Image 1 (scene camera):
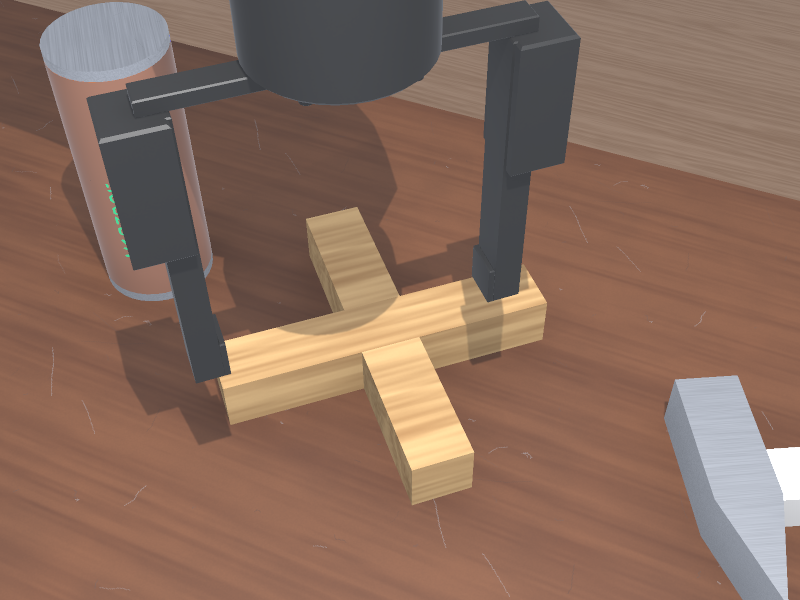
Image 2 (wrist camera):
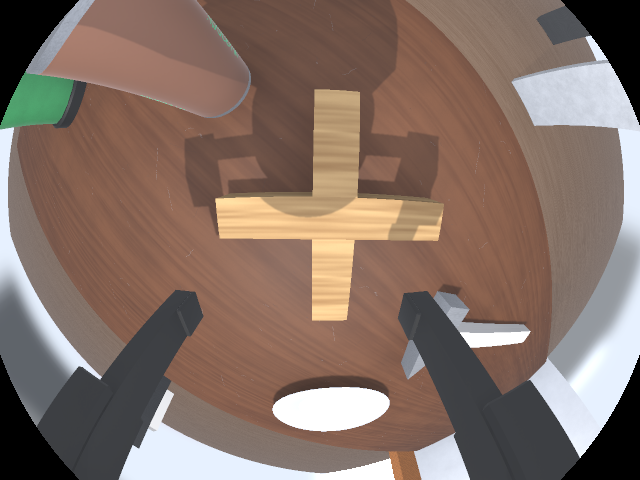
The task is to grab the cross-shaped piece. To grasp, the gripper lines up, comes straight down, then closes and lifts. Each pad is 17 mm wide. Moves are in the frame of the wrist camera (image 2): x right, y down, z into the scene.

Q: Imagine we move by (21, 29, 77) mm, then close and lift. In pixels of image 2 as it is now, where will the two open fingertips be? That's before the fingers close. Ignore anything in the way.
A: (270, 312) and (389, 309)

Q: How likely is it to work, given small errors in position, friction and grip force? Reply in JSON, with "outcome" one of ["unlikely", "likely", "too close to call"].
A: {"outcome": "too close to call"}
